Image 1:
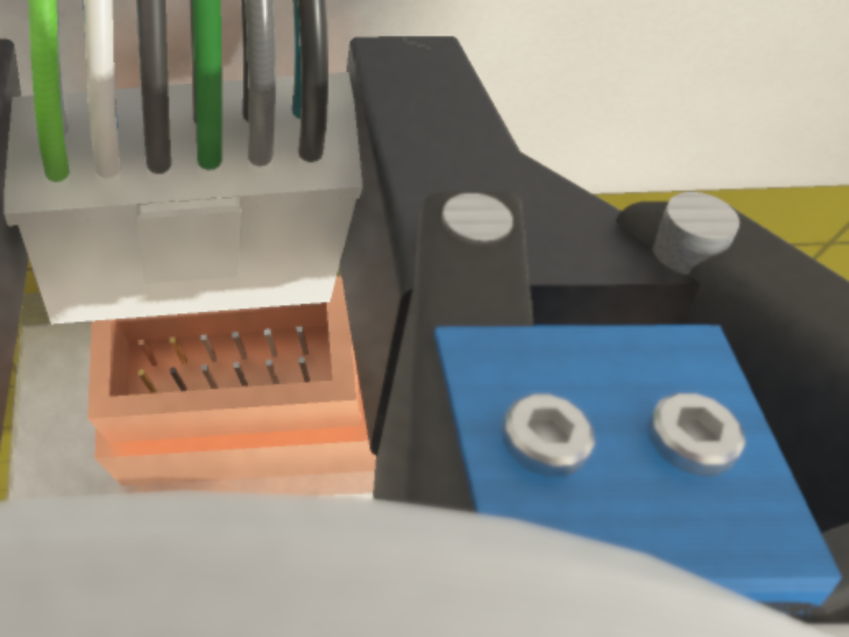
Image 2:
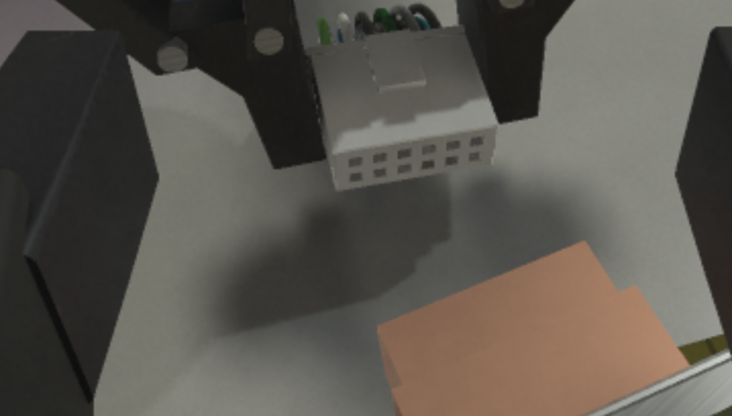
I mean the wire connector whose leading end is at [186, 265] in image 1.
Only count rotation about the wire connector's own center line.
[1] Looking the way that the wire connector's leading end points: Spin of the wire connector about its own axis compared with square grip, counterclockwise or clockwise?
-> Counterclockwise
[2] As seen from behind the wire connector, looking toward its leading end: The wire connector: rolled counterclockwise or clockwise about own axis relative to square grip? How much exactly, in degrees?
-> 4.2° counterclockwise
